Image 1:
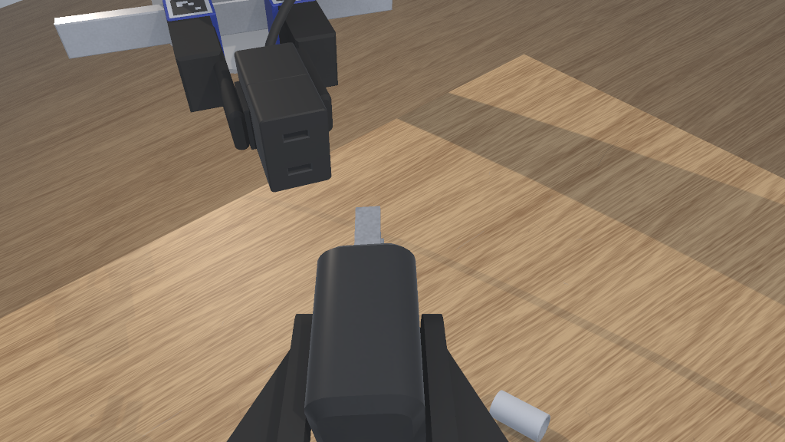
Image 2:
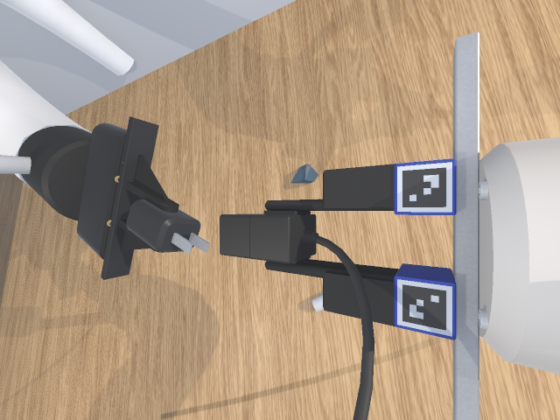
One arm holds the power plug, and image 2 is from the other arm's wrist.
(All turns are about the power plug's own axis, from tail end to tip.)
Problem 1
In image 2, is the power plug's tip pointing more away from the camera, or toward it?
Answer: toward
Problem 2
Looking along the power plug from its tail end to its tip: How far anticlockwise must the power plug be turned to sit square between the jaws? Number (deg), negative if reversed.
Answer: -6
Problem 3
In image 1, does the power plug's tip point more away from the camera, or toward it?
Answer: away
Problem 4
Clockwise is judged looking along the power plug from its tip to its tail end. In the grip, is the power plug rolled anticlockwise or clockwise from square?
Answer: clockwise
